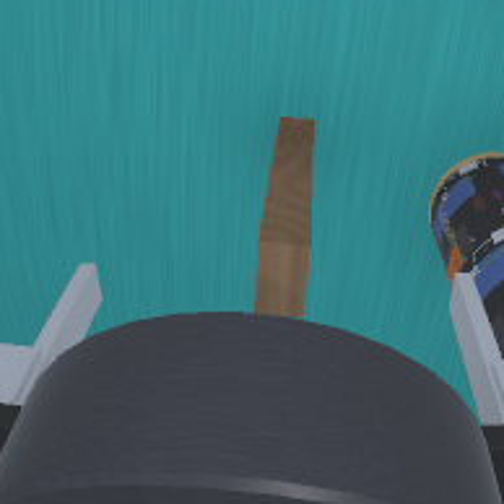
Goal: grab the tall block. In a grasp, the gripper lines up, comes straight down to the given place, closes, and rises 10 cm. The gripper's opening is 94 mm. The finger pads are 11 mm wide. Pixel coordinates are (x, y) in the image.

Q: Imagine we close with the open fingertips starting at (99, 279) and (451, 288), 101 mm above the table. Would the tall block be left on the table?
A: Yes
